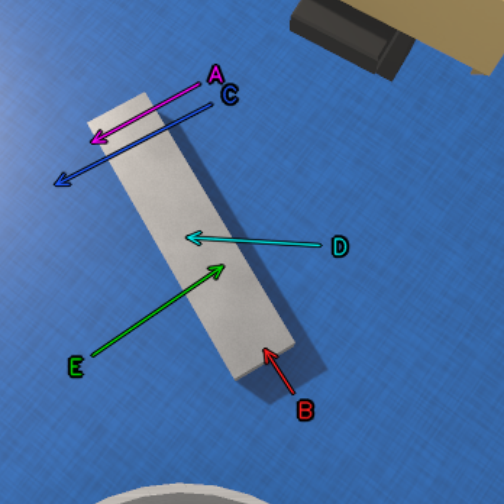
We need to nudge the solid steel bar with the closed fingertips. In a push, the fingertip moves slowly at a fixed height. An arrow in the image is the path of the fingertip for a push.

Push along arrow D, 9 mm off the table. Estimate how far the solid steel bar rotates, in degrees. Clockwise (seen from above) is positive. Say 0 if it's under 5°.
11
